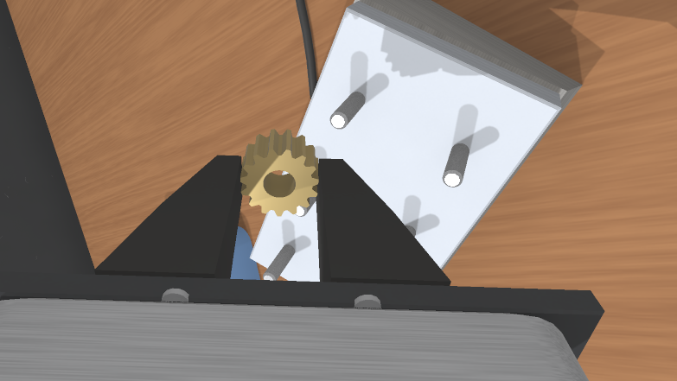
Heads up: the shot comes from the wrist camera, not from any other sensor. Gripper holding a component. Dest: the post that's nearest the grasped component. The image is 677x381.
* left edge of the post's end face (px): [331, 120]
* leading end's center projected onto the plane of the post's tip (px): [324, 117]
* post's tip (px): [337, 121]
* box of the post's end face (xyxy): [331, 115, 344, 127]
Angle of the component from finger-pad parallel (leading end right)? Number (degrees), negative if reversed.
0
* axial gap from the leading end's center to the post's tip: 38 mm
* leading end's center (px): [280, 162]
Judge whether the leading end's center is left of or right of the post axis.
left
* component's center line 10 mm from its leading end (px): [279, 180]
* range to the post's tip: 17.6 cm
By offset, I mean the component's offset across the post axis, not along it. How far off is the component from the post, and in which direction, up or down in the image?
1 mm up
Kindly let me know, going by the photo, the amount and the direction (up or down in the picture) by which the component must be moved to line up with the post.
Down, 1 mm
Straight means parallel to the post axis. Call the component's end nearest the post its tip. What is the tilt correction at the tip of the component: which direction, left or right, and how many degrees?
Right, 22°
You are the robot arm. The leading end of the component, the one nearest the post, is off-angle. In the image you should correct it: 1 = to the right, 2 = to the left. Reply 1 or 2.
1
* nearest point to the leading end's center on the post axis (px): [297, 167]
